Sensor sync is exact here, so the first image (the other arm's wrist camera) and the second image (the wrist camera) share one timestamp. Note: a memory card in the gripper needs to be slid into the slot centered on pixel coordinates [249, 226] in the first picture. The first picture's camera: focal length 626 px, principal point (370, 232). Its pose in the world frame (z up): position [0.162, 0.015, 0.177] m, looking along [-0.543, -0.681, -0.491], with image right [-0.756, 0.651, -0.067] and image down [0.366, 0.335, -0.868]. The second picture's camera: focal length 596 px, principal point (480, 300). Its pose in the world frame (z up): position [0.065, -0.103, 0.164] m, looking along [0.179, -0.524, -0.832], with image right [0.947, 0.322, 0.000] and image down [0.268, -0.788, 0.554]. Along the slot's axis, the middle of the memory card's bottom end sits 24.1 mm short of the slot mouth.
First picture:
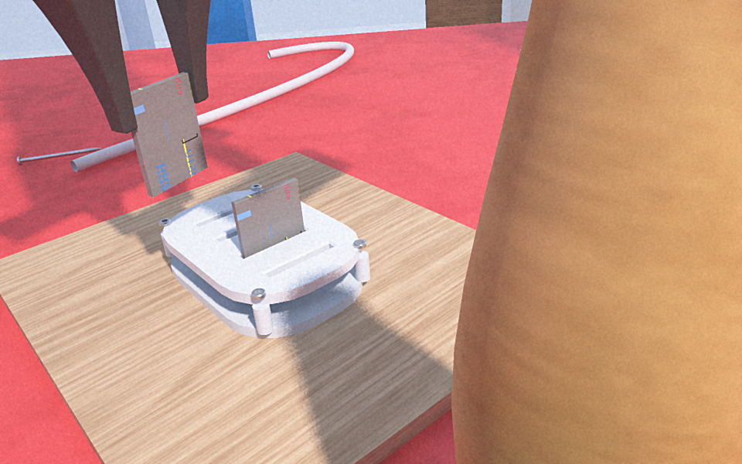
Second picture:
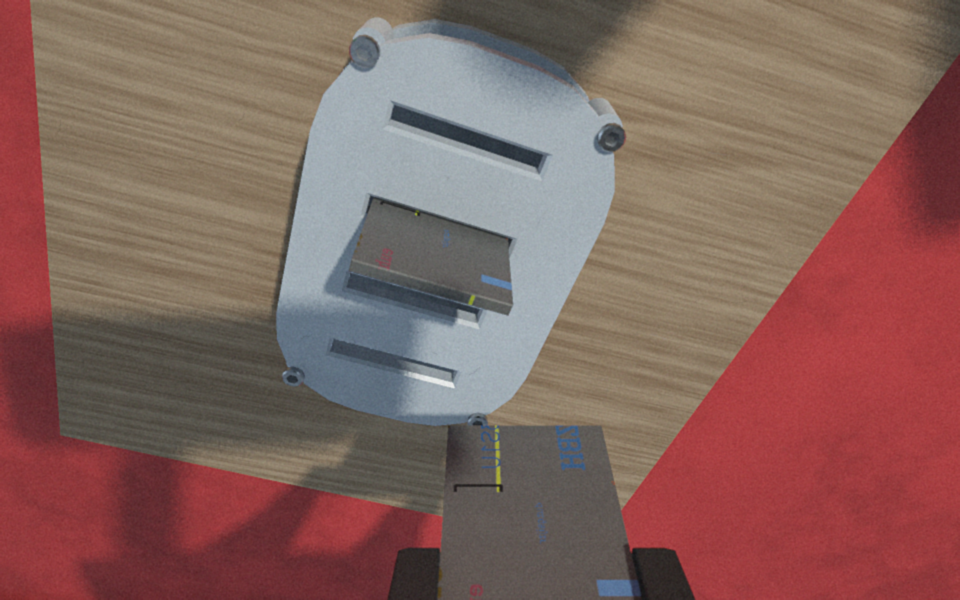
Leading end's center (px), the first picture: (179, 181)
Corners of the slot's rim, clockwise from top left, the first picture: (215, 237), (276, 212), (281, 215), (220, 241)
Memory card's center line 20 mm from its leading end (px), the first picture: (165, 122)
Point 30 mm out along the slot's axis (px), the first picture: (235, 147)
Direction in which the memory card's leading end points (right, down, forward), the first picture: [0.07, 0.87, 0.49]
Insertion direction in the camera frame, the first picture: [0.07, 0.87, 0.49]
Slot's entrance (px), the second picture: (415, 300)
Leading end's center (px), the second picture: (524, 429)
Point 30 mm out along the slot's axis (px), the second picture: (396, 418)
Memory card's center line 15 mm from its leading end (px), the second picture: (531, 509)
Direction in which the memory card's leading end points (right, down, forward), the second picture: [0.00, -0.55, 0.83]
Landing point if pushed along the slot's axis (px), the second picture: (516, 336)
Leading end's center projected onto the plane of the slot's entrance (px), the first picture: (194, 246)
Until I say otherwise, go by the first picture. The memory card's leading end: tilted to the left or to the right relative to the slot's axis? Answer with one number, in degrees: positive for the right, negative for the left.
0
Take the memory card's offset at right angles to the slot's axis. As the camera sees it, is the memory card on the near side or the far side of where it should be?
the near side
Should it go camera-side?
No.
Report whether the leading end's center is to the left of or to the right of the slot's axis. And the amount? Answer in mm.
19.5 mm left
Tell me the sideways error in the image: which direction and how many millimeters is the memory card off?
Left, 19.5 mm
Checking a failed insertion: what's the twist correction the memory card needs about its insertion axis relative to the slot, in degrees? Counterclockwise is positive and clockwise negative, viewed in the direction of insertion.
-19°
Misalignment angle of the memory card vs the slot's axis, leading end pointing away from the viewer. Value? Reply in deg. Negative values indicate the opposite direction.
0
